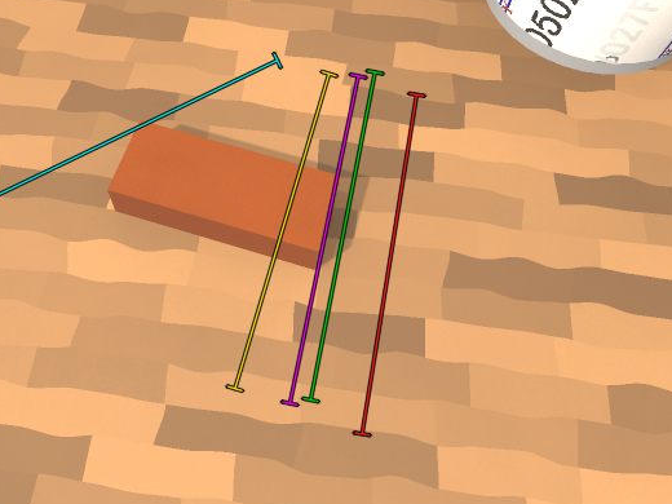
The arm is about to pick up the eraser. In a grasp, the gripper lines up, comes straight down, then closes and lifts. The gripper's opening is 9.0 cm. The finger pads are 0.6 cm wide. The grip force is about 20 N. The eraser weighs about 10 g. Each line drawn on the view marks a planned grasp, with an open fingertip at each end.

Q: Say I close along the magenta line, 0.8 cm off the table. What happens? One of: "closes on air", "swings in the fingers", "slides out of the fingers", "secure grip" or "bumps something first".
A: secure grip
